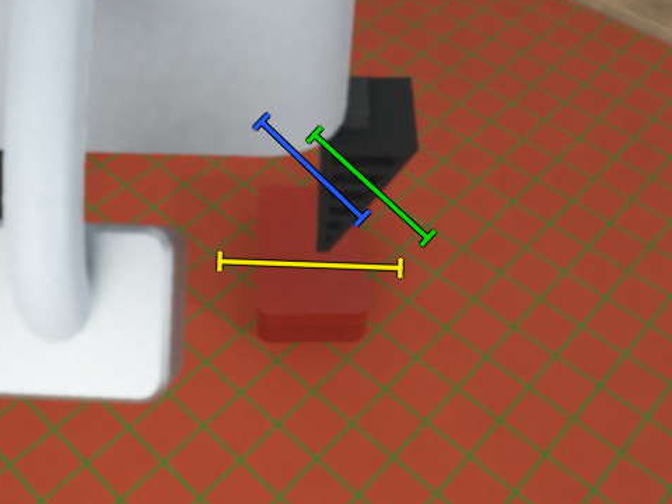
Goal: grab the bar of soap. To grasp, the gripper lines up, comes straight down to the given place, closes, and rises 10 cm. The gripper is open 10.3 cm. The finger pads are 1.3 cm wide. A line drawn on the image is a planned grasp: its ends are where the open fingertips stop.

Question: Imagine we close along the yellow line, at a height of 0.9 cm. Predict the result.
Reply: It's held firmly, and lifts cleanly.
